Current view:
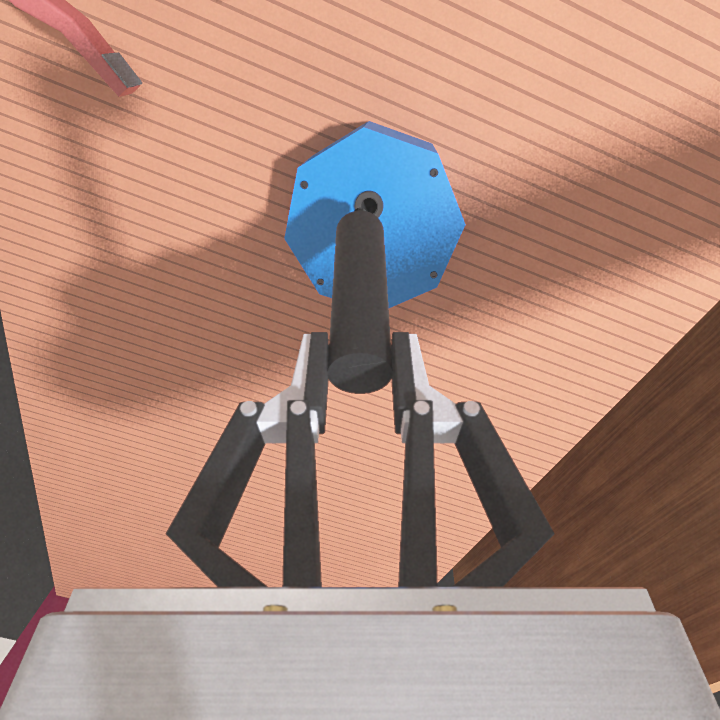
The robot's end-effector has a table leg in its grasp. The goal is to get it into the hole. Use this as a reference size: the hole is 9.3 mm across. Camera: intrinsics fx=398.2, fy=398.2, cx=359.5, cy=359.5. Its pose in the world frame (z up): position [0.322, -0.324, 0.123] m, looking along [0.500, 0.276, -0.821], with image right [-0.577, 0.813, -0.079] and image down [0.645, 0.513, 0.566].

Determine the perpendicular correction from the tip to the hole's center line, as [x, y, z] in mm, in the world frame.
[-2.0, 3.2, 0.0]
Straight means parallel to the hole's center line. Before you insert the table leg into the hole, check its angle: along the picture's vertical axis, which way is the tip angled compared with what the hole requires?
Up
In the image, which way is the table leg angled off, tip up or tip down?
Tip up
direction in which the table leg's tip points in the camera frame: [0.00, -0.76, 0.66]
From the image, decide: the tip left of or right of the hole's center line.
left
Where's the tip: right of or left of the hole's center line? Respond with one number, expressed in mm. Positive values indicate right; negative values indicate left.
-3.8
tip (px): (360, 214)
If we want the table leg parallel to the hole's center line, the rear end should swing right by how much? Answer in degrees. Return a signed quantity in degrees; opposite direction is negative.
-4
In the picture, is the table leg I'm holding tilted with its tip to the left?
Yes
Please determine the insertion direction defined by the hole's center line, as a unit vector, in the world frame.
[0.00, 0.00, -1.00]
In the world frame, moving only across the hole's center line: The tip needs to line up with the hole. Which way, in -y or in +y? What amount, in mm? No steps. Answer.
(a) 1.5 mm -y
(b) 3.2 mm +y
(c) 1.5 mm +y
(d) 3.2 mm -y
b
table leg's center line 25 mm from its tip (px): (360, 240)
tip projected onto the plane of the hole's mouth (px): (362, 206)
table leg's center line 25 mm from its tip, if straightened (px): (355, 227)
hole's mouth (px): (368, 206)
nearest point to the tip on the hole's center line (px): (366, 214)
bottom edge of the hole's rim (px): (368, 215)
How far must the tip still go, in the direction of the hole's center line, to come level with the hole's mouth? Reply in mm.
Hard to tell when looking along the axis: roughly 0 to 20 mm. A side view would settle it.
